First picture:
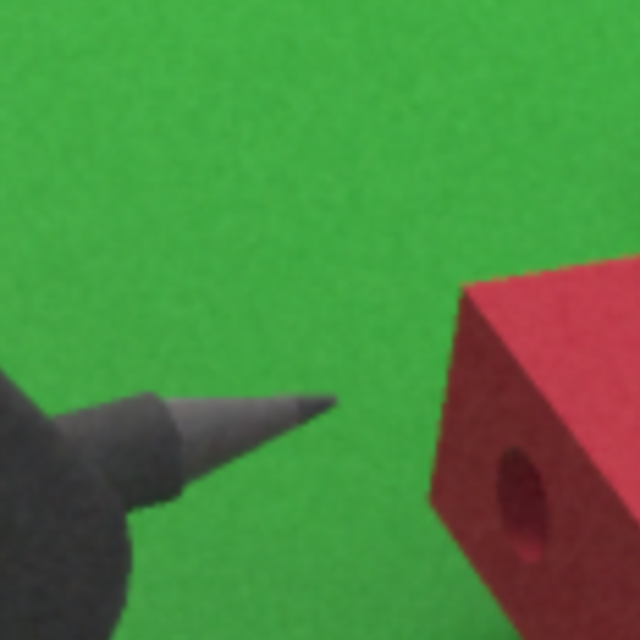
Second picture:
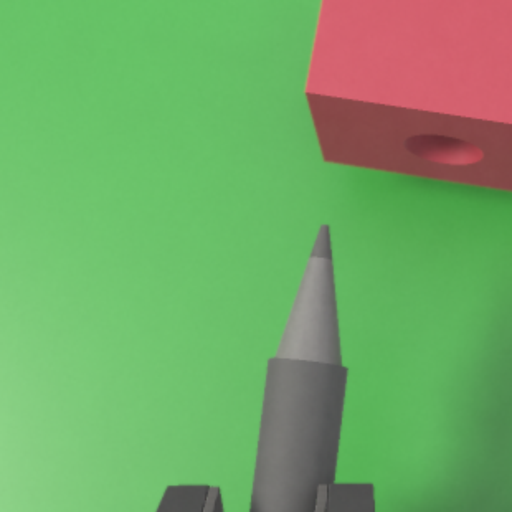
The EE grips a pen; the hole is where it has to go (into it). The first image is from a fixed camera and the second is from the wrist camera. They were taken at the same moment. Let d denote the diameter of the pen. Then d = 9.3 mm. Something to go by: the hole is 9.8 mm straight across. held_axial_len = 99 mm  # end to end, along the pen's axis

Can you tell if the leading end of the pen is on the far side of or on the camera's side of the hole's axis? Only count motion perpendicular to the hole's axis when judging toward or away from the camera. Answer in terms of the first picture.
far side
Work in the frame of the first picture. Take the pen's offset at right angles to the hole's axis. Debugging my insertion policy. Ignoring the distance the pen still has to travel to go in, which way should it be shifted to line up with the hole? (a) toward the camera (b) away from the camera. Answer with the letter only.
a
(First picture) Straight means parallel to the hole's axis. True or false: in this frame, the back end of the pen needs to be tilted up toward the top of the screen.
True
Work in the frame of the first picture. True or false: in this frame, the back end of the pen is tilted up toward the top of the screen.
False
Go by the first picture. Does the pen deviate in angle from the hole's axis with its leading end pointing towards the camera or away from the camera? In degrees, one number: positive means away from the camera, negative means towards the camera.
0
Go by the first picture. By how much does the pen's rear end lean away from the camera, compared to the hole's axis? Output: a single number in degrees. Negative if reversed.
0
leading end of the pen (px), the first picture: x=336, y=400
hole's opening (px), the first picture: x=522, y=504
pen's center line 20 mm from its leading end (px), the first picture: x=119, y=457
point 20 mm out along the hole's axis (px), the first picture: x=305, y=546
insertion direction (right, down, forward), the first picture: [0.89, -0.13, 0.44]
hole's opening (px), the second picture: x=443, y=149
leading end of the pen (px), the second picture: x=325, y=225
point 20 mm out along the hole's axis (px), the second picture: x=415, y=311
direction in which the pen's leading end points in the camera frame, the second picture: [0.12, -0.99, 0.04]
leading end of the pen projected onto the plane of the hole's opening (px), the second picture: x=344, y=120
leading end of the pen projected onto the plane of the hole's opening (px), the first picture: x=470, y=376
